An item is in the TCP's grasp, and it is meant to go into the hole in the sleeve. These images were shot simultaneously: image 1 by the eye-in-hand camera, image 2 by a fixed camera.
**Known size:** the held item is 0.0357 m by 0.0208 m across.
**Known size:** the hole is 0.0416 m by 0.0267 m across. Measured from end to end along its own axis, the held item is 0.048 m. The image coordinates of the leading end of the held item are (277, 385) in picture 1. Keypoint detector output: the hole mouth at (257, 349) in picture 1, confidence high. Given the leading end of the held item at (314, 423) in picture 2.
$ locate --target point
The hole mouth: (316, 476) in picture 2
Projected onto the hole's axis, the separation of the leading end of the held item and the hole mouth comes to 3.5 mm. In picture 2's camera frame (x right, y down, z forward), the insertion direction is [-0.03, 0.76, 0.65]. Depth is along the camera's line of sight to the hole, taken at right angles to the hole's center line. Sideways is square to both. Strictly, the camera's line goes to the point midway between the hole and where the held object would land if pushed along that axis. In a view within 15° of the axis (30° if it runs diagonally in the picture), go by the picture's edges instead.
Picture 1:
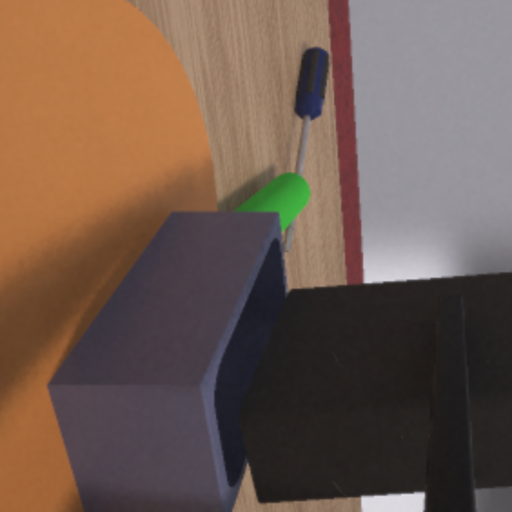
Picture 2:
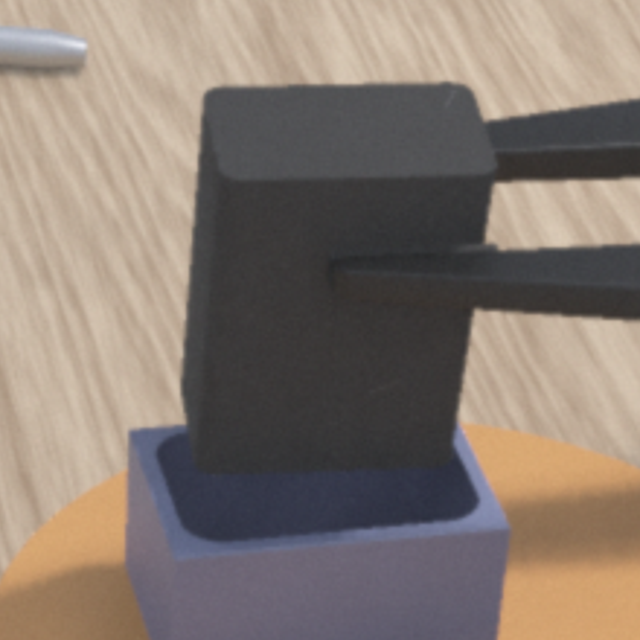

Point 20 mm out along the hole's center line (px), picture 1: (361, 349)
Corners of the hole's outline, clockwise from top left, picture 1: (278, 226), (289, 325), (231, 503), (210, 384)
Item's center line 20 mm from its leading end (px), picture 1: (379, 377)
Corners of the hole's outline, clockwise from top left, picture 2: (148, 435), (437, 410), (489, 517), (188, 546)
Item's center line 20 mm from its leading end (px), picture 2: (328, 306)
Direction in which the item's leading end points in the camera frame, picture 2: [-0.05, 0.69, 0.72]
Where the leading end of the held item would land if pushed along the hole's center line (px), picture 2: (313, 444)
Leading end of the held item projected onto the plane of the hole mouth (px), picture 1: (259, 385)

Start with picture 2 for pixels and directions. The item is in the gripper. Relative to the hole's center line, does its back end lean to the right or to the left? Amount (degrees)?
2.0 degrees right

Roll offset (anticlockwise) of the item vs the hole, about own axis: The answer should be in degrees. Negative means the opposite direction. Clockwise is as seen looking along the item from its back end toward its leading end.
-4.5

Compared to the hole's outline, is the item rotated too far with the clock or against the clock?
with

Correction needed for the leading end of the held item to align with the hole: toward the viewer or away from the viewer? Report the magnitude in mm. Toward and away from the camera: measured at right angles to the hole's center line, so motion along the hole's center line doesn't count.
7.7 mm toward

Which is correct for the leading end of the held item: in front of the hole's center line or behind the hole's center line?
Behind

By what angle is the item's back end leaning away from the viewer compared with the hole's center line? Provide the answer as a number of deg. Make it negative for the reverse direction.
-5.5

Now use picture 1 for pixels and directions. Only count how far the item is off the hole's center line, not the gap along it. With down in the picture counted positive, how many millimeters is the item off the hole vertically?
6.3 mm

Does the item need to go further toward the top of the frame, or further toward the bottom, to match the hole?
Further toward the top
